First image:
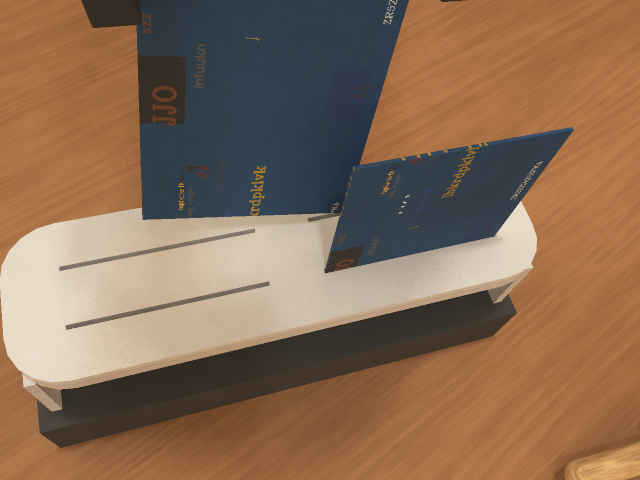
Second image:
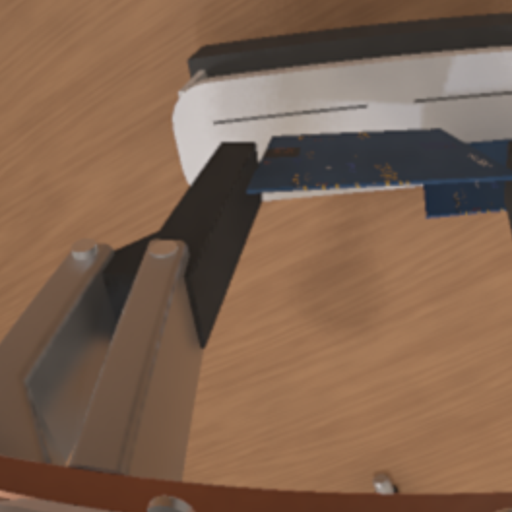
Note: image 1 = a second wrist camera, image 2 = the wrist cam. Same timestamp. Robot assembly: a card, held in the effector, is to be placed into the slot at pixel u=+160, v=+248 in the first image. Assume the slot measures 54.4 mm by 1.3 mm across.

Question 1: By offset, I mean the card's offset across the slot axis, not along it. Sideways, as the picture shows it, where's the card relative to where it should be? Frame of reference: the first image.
Too far right
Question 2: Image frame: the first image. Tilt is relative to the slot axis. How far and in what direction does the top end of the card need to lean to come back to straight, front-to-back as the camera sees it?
13.7° toward the camera
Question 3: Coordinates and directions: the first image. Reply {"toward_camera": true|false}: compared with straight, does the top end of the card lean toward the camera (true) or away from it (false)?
{"toward_camera": false}
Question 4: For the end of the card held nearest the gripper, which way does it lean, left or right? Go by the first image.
right
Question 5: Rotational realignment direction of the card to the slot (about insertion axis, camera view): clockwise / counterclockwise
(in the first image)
counterclockwise
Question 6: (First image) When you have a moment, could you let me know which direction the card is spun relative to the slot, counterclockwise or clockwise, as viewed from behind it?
Clockwise
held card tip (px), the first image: (248, 215)
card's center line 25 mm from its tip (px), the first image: (258, 141)
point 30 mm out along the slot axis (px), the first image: (146, 191)
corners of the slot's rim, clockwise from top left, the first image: (62, 266), (251, 229), (252, 232), (63, 270)
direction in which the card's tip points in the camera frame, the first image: [-0.18, 0.67, 0.72]
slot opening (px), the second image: (288, 114)
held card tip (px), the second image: (356, 132)
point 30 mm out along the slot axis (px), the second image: (274, 146)
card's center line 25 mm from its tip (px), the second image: (362, 143)
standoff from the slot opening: 15.7 mm
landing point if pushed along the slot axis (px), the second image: (359, 116)
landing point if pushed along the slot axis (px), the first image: (247, 243)
